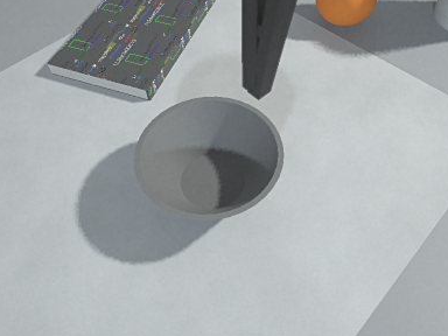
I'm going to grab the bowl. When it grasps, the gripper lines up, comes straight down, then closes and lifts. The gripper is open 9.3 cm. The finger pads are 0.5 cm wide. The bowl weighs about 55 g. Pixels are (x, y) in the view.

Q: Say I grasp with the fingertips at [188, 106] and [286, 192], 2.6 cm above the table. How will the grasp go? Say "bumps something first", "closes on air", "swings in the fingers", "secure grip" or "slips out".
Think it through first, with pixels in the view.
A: Way in: clear.
The fingers overlap it by 1.1 cm from their tips.
Width at the pads: 8.2 cm
Once gripped, the pads press on it about 15° from head-on.
Weight: about 55 g
Center of mass: [211, 169], 2.0 cm horizontally from the middle of where it's gripped
The pads can hold that.
Answer: secure grip
